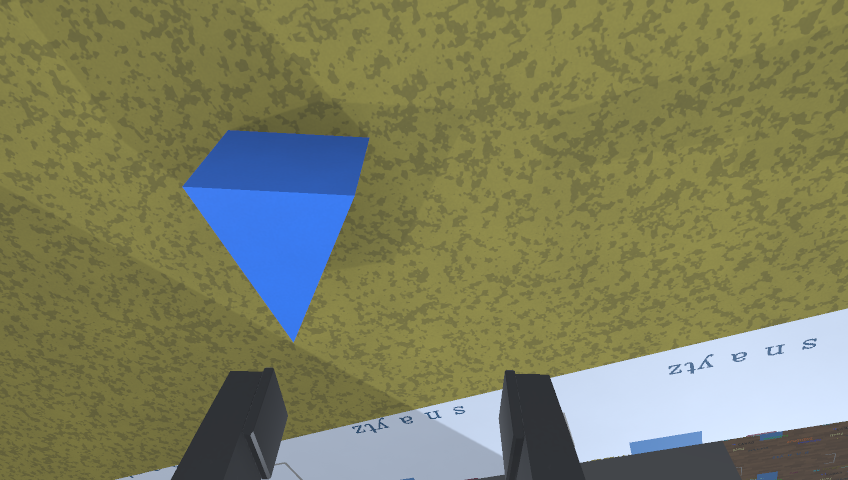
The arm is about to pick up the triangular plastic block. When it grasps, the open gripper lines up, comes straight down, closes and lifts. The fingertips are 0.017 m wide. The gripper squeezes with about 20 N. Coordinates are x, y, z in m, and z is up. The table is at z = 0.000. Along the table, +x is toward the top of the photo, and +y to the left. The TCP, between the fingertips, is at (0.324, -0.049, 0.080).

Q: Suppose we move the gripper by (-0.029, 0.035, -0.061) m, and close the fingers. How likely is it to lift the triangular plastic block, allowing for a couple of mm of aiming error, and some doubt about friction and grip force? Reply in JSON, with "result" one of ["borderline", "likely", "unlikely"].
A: {"result": "likely"}
